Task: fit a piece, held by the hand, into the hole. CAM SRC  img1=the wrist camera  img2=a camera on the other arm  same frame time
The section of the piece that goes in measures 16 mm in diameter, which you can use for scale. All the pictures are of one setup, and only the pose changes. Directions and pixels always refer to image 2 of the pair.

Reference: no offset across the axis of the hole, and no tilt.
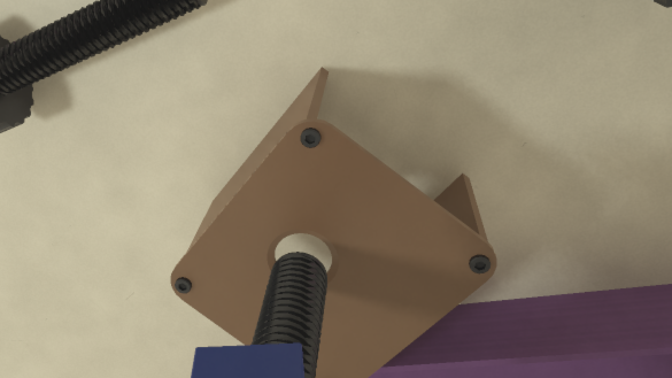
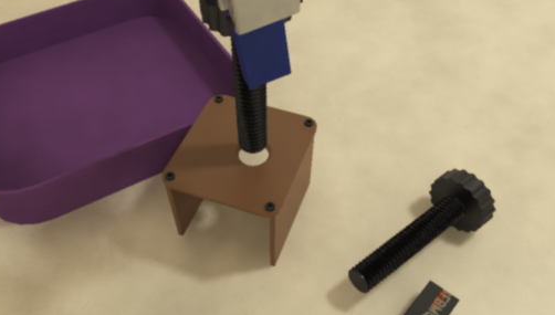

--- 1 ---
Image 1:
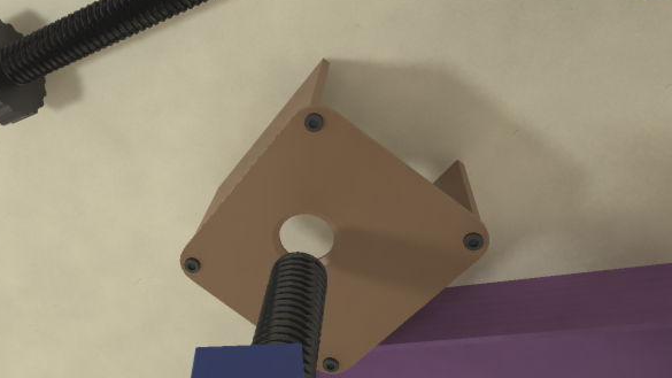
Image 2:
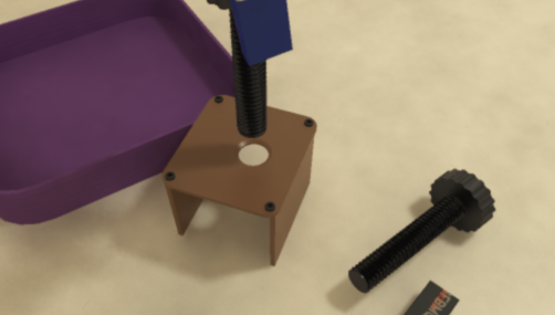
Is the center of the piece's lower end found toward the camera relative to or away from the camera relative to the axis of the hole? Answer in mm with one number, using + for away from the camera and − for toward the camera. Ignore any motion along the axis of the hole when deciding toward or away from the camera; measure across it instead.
0.0
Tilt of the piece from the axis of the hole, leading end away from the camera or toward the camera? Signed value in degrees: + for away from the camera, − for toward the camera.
0
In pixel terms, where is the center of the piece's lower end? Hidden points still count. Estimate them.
[252, 128]
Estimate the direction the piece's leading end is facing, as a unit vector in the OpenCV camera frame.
[0.01, 0.60, 0.80]
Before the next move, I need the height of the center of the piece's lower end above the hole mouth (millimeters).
19.4

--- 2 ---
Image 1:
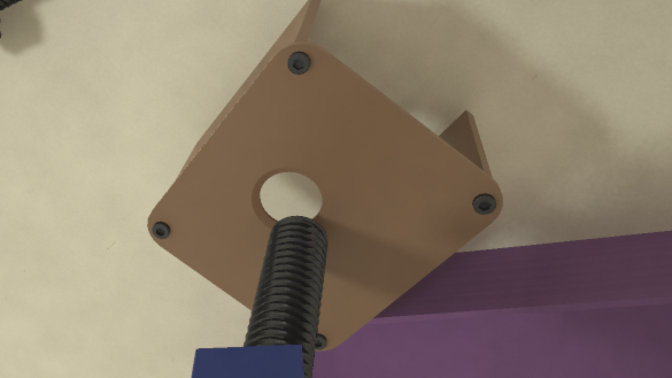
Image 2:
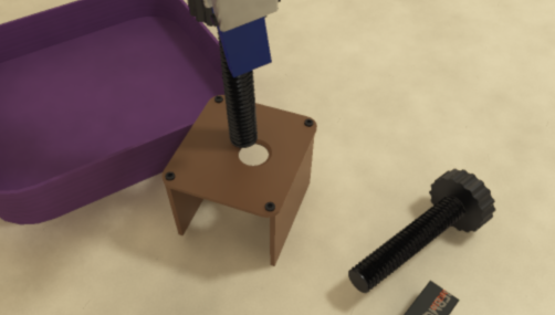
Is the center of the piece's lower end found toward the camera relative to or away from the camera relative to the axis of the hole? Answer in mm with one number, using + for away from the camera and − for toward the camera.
9.7
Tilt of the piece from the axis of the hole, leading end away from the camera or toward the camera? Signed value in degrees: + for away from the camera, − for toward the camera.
-4
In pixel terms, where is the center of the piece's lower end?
[243, 139]
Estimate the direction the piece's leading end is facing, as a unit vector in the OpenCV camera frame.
[0.04, 0.66, 0.75]
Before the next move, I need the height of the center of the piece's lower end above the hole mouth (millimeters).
0.7

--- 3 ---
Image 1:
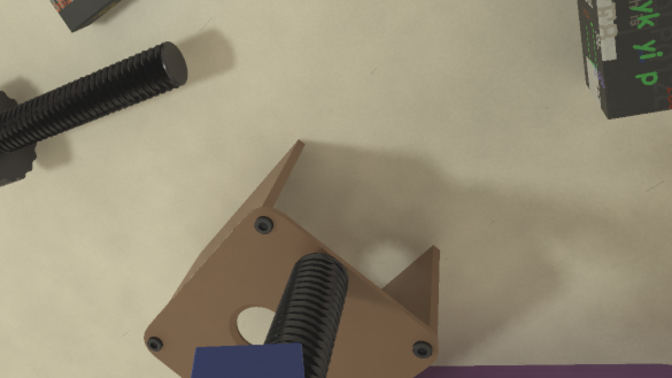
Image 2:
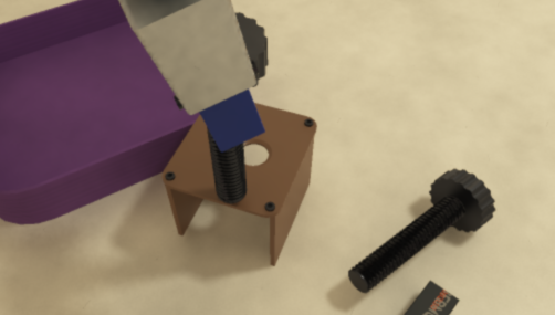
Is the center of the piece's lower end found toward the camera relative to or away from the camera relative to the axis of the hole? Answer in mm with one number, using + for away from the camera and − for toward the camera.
-29.9
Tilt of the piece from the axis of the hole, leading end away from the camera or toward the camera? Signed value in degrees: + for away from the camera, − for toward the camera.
0
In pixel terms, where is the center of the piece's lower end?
[231, 192]
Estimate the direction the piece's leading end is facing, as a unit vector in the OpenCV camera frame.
[0.01, 0.60, 0.80]
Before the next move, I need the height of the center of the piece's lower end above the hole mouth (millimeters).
4.7

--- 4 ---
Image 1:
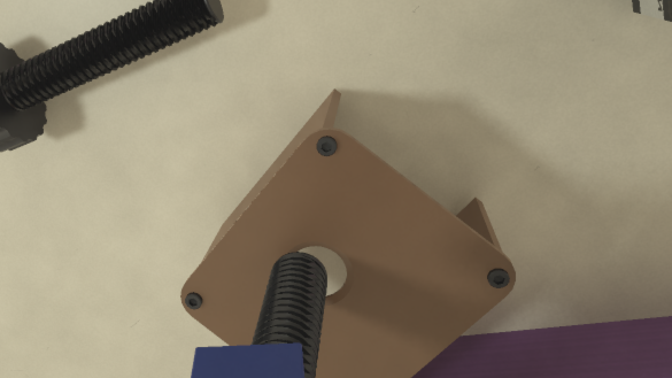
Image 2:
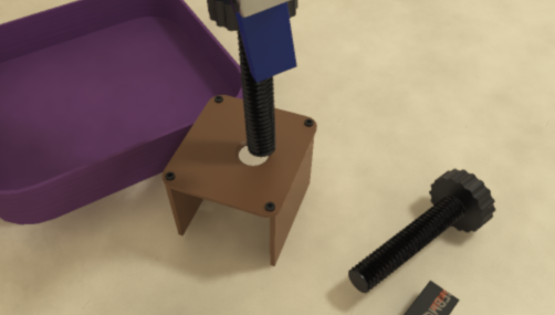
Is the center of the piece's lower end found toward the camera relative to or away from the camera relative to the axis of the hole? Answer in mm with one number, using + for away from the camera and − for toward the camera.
-0.6
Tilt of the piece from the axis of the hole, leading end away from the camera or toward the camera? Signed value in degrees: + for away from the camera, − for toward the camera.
-5
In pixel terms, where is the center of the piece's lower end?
[261, 148]
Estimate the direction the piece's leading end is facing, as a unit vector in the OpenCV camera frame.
[0.04, 0.67, 0.74]
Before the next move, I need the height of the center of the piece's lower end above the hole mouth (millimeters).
4.2

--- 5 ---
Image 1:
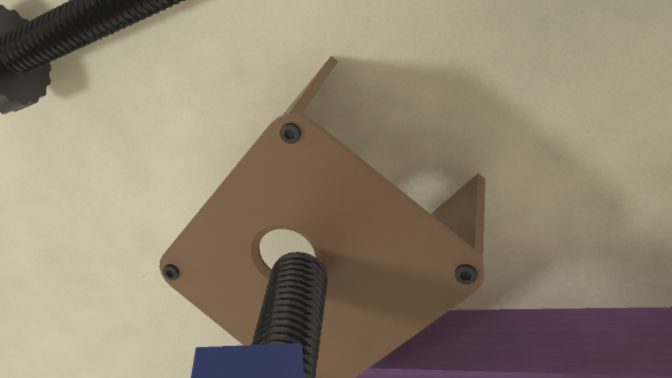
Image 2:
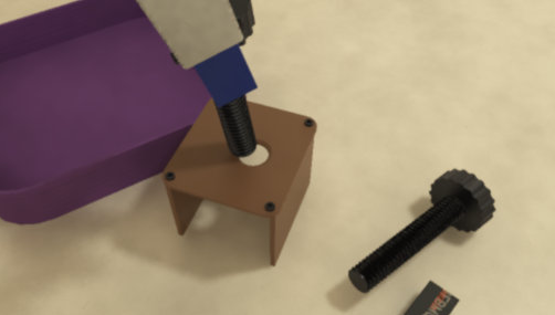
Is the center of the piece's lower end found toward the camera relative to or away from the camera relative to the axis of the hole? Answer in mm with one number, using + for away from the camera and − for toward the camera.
2.0
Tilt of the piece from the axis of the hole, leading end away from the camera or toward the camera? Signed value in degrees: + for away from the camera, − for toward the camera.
4
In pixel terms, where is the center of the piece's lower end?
[243, 146]
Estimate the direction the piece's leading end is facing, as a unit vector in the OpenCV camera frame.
[0.14, 0.53, 0.84]
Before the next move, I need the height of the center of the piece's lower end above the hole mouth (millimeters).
3.1
